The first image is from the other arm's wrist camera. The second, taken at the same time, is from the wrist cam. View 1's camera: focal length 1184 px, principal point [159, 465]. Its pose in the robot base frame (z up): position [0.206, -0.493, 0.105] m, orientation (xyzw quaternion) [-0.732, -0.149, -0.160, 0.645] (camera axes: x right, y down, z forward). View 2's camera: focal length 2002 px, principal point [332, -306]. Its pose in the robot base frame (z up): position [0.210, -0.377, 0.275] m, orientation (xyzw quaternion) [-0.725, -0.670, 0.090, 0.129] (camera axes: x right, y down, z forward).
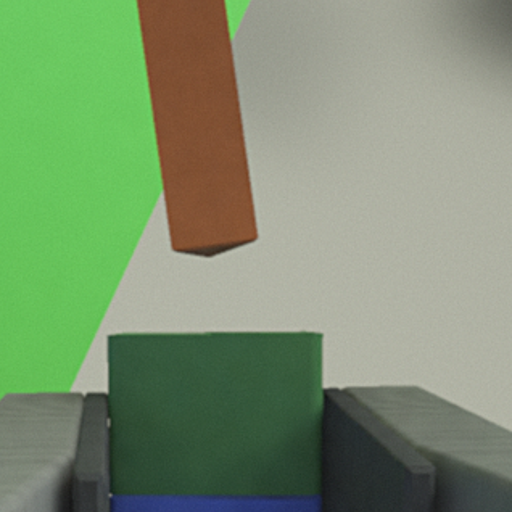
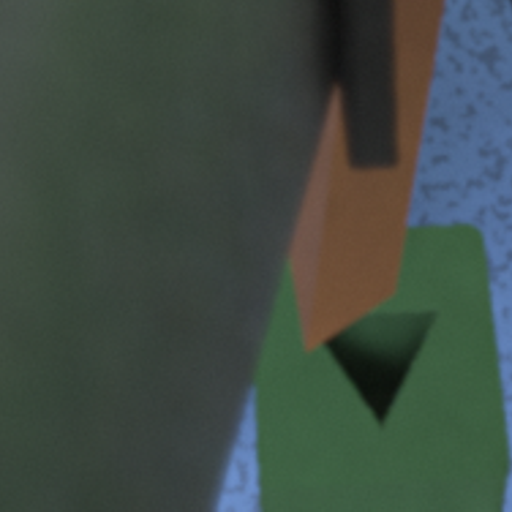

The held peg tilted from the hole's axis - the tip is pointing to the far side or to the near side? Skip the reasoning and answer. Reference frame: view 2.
Near side
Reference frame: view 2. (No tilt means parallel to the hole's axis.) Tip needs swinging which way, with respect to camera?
Away from the camera.
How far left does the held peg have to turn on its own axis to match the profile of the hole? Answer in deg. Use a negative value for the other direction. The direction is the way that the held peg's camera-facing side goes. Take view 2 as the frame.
-24
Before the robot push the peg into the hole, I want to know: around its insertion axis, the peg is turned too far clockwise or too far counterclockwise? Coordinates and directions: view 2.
Too far clockwise
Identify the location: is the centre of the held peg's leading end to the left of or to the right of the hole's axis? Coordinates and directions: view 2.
Left
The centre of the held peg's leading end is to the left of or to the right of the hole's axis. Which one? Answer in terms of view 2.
Left
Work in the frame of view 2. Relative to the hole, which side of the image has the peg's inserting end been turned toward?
Left
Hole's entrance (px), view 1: [214, 333]
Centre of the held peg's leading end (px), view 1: [213, 250]
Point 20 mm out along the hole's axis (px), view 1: [214, 140]
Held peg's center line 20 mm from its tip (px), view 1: [185, 55]
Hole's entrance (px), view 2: [375, 349]
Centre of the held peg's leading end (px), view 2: [329, 301]
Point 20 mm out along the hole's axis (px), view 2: [380, 226]
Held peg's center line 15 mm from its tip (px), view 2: [347, 178]
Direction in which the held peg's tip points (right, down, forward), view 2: [-0.08, 0.78, 0.62]
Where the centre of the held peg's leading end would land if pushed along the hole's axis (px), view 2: [329, 350]
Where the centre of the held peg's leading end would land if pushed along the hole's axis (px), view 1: [213, 333]
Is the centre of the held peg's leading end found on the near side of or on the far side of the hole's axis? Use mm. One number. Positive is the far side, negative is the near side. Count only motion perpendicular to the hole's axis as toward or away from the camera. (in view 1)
-4
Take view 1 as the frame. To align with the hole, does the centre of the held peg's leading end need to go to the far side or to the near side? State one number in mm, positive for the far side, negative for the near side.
+4
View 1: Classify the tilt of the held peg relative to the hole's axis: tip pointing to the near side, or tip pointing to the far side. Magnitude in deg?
Near side, 5°
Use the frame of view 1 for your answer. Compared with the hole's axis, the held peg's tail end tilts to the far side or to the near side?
Far side
